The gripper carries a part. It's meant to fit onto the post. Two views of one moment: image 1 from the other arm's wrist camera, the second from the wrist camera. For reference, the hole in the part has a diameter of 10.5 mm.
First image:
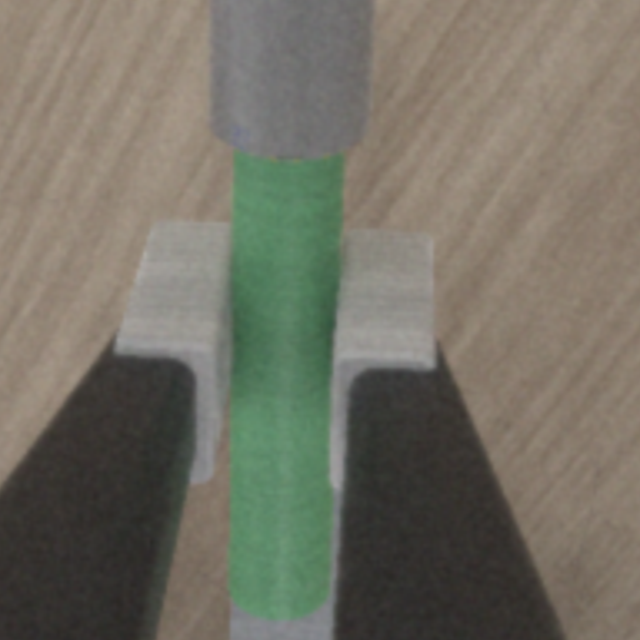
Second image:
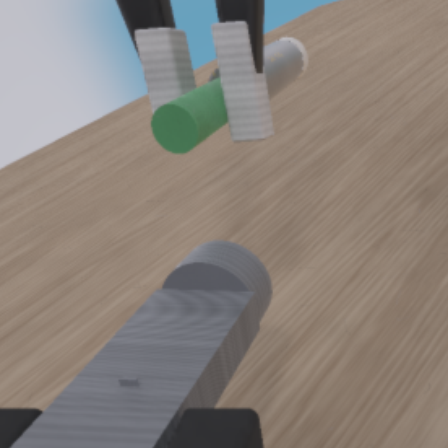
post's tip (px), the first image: [279, 585]
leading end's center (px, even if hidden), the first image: [340, 415]
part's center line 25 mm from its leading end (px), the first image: [324, 594]
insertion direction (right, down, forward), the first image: [0.02, -0.92, -0.39]
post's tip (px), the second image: [174, 129]
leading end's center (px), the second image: [227, 284]
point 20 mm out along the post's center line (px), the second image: [139, 151]
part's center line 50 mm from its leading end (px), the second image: [139, 403]
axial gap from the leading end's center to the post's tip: 4 mm
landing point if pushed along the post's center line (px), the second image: [231, 278]
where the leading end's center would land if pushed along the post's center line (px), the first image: [341, 388]

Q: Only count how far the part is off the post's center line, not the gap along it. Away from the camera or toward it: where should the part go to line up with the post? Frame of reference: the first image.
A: Toward it

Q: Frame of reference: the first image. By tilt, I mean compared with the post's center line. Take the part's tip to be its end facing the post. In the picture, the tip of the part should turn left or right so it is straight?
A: left
